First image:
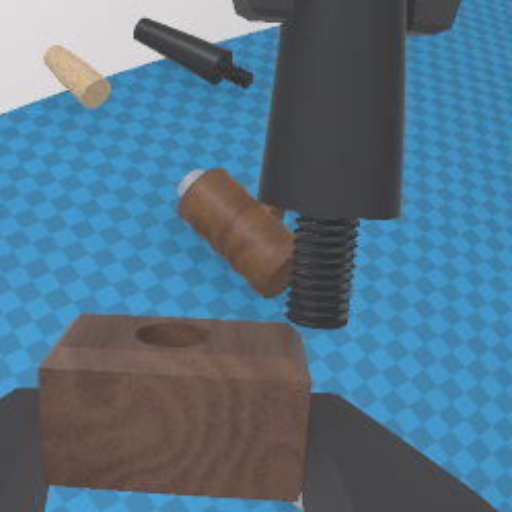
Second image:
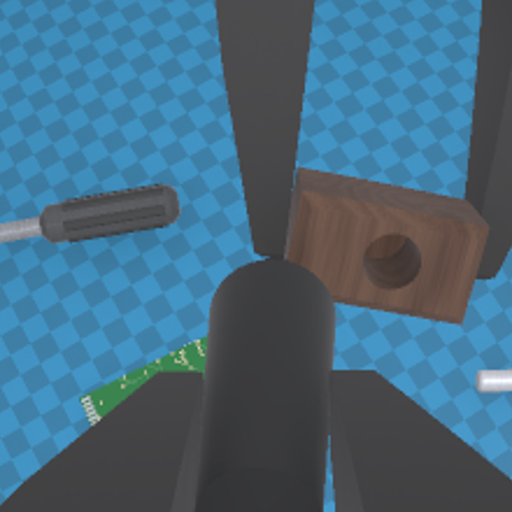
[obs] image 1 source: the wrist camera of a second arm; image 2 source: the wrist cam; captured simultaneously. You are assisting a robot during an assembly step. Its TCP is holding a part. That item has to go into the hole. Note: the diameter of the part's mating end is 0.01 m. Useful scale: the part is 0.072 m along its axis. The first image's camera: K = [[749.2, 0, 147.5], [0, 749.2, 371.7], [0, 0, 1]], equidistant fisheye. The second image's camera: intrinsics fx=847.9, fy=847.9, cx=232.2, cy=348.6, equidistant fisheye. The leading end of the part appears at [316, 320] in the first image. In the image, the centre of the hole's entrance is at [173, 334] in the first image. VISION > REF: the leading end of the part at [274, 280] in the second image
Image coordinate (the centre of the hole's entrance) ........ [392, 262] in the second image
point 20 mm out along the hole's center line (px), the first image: [176, 195]
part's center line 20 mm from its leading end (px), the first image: [330, 189]
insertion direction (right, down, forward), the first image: [-0.01, 0.93, 0.36]
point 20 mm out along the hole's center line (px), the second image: [409, 304]
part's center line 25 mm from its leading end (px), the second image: [271, 338]
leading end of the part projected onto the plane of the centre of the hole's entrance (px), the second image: [274, 278]
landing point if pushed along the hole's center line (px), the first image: [315, 326]
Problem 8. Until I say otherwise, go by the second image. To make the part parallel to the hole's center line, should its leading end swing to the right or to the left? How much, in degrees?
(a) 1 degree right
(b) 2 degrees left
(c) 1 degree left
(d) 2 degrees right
b
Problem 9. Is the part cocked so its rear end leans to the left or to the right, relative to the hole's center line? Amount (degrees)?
2 degrees left
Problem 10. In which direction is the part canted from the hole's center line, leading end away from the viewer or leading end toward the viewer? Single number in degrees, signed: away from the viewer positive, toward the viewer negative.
1
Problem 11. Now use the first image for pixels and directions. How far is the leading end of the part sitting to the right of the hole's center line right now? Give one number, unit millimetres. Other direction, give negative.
20.9
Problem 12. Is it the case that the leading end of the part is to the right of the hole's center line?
yes
